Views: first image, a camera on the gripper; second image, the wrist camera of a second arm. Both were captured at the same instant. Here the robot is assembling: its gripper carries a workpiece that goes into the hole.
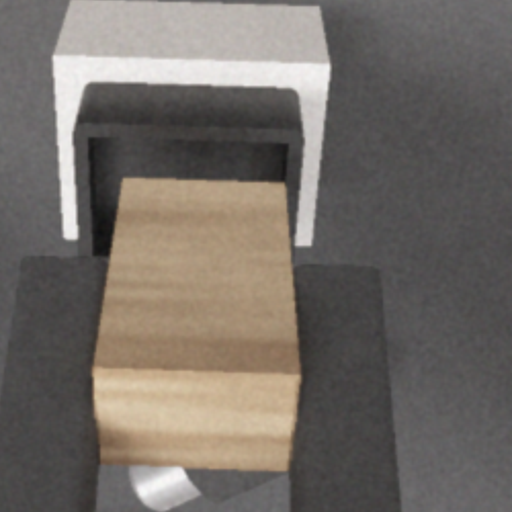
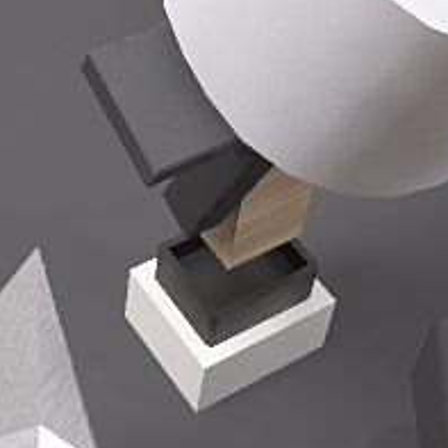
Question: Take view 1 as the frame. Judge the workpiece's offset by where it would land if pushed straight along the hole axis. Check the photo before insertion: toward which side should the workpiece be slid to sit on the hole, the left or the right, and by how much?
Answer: The left, 2.1 mm
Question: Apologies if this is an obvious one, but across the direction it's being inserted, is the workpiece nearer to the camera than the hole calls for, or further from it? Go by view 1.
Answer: nearer
